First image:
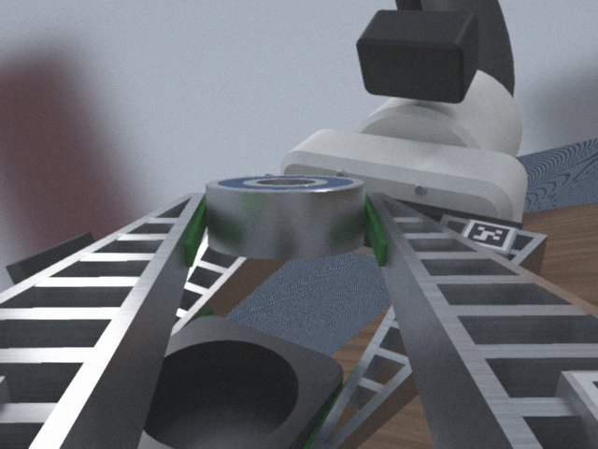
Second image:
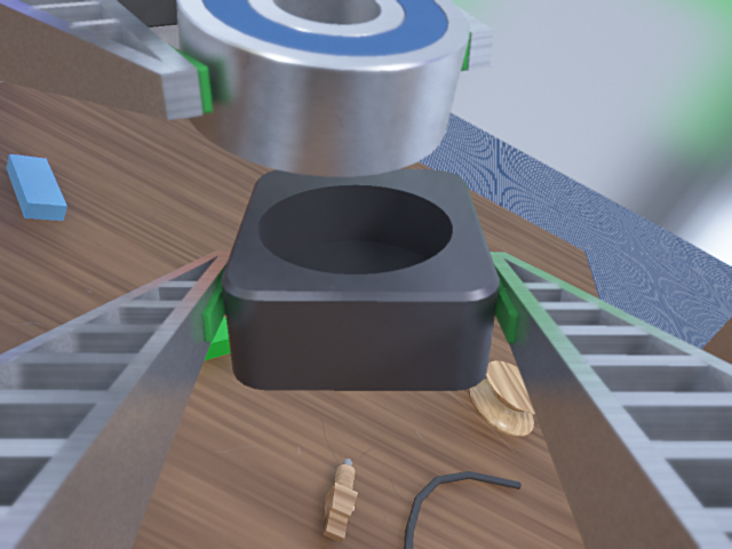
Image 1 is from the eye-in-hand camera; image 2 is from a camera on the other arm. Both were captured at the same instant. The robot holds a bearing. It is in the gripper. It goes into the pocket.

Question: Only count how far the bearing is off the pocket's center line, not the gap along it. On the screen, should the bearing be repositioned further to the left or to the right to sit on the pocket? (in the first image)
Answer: It should be repositioned further to the left.
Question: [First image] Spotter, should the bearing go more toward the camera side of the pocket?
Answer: Yes
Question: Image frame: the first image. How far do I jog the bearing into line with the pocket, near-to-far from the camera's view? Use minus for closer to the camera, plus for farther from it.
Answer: -16.4 mm
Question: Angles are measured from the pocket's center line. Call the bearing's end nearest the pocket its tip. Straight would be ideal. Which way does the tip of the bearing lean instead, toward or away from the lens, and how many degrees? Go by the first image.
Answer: Toward the lens, 13°
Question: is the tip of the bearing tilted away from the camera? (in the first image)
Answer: no
